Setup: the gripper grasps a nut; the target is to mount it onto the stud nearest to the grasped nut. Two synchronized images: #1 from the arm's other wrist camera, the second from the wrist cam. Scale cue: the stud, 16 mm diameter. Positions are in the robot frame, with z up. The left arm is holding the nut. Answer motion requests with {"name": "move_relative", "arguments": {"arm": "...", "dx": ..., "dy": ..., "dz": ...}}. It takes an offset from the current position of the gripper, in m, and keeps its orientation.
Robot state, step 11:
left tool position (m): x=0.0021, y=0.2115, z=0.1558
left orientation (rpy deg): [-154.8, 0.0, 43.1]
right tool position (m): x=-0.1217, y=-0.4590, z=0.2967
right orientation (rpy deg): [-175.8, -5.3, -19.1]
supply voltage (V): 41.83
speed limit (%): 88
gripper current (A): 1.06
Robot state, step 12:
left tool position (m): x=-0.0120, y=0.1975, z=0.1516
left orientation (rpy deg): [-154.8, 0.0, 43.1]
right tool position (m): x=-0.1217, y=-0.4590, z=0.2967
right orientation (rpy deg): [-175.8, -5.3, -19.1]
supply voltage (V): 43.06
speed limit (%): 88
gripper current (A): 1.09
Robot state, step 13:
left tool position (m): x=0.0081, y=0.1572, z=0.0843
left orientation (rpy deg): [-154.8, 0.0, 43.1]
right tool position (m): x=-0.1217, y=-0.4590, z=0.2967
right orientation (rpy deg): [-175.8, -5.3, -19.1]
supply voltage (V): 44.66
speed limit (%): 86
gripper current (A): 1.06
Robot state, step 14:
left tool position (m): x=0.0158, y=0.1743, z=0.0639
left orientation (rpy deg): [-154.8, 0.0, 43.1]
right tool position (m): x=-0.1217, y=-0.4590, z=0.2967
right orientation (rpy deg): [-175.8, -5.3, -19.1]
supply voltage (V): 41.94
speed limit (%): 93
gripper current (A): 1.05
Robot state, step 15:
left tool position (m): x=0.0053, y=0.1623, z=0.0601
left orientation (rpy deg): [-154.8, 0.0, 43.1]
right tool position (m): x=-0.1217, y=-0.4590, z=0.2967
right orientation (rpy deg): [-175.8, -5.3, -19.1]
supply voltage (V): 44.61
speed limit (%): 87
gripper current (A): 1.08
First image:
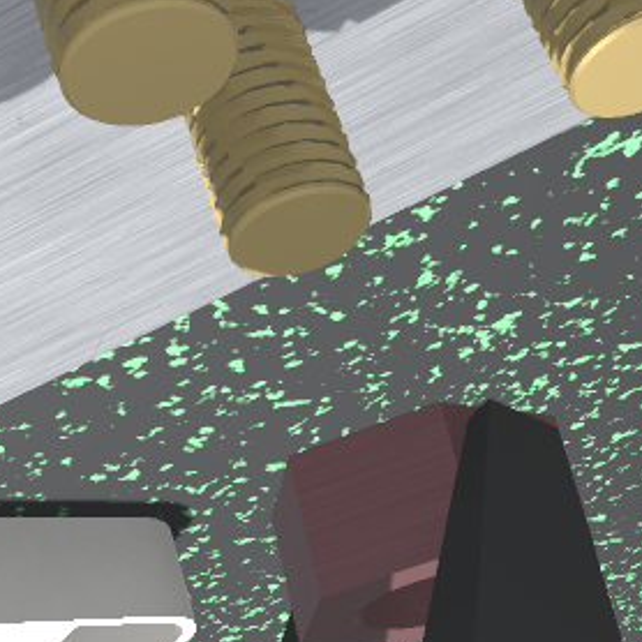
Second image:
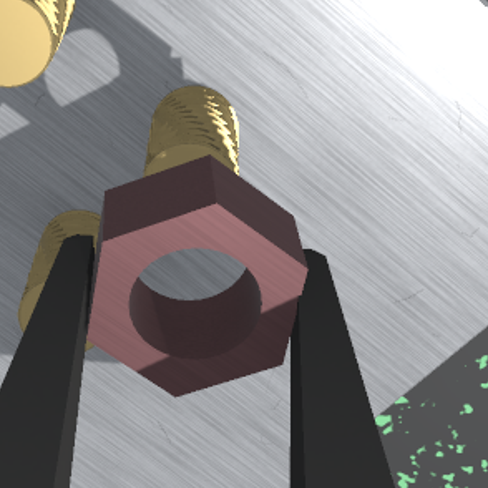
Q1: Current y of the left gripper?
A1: 0.1623 m
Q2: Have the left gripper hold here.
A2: {"name": "move_relative", "arguments": {"arm": "left", "dx": 0.0000, "dy": 0.0000, "dz": 0.0000}}
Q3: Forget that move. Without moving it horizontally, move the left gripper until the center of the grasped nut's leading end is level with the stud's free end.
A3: {"name": "move_relative", "arguments": {"arm": "left", "dx": 0.0000, "dy": 0.0000, "dz": -0.0265}}
